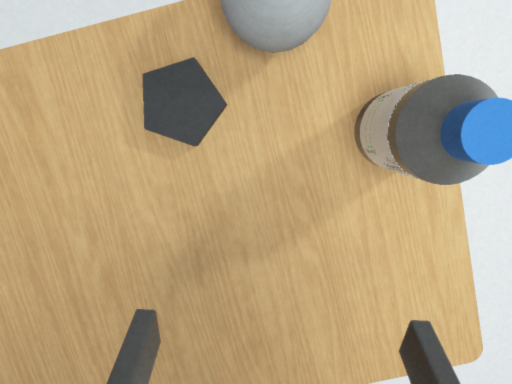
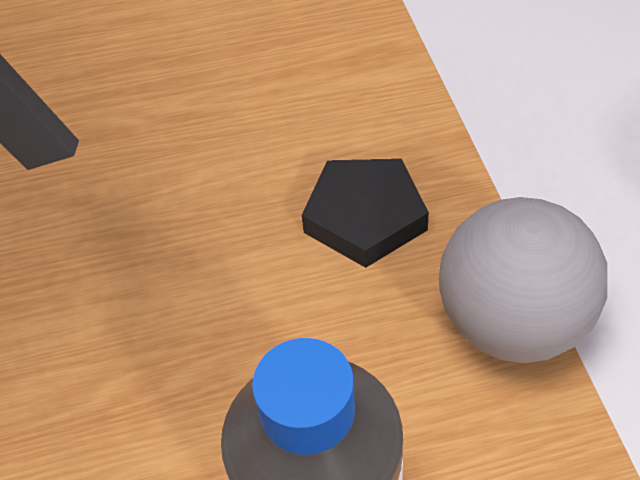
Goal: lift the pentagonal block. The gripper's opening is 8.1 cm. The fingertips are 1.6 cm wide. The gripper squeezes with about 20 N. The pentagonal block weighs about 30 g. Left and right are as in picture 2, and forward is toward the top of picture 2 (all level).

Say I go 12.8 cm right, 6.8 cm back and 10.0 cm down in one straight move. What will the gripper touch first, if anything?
The bottle
